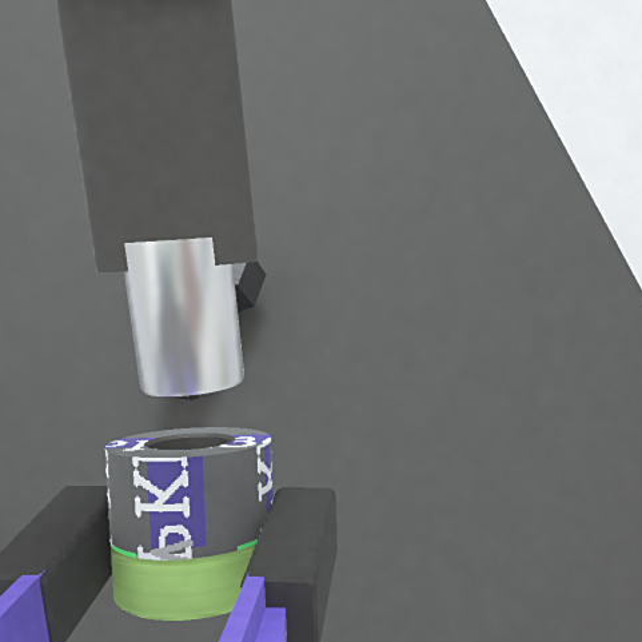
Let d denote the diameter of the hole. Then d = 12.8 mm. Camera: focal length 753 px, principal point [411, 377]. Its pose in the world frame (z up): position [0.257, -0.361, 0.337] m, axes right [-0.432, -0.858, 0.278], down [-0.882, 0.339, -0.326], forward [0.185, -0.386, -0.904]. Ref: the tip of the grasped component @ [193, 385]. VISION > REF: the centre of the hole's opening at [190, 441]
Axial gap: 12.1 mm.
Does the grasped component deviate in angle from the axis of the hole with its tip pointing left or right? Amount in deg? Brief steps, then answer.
Tip at [193, 385]
30 mm back along its center line: [159, 114]
If it were straight, that would be at [181, 119]
The difference has a component of 21.9 px left
At about 9.55 px/mm, that's 21.9 / 9.55 = 2.3 mm
Its back end leans asin(2.3 / 30) = 4° that way, so its tip points right
So: 4° right
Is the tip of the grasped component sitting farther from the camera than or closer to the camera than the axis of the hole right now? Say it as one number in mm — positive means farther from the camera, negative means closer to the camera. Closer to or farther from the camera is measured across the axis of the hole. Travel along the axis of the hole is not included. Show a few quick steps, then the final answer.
Tip at [193, 385], hole at [190, 441]
Gap along the axis ≈ 12.1 mm
Pushed straight in, it lands at [198, 486]
Its miss has a component of 45.0 px closer to the camera
Scale that way ≈ 1.5 px/mm
Offset = 45.0 / 1.5 = 30.0 mm
So: -30.0
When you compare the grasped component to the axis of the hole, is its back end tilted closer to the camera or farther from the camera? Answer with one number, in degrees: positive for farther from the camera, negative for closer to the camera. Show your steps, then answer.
Tip at [193, 385]
30 mm back along its center line: [159, 114]
If it were straight, that would be at [181, 119]
The difference has a component of 5.4 px closer to the camera
At about 2.1 px/mm, that's 5.4 / 2.1 = 2.6 mm
Its back end leans asin(2.6 / 30) = 5° that way, so its tip points farther from the camera
So: -5
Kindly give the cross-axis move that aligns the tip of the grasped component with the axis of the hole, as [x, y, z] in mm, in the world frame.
[11.9, -4.0, -27.3]
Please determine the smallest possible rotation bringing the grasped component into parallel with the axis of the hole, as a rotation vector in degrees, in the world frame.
[3, 4, -4]
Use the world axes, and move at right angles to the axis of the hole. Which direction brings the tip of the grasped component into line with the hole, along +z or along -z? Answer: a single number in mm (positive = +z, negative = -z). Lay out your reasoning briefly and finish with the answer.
Move right ≈ -0.8 mm, along [-0.32, -0.95, 0.03]
Move farther from the camera ≈ 30.1 mm, along [0.39, -0.16, -0.91]
z: -0.8 × 0.03 + 30.1 × -0.91 = -27.4 mm
So: -27.4
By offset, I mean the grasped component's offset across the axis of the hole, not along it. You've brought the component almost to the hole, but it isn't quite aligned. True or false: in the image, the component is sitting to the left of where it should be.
False
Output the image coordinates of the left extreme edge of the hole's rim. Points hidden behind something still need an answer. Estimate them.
[147, 443]
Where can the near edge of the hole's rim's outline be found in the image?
[190, 448]
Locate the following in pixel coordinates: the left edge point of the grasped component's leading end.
[143, 390]
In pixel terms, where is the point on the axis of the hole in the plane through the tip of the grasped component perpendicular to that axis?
[186, 363]
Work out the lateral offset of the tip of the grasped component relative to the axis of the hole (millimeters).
30.1
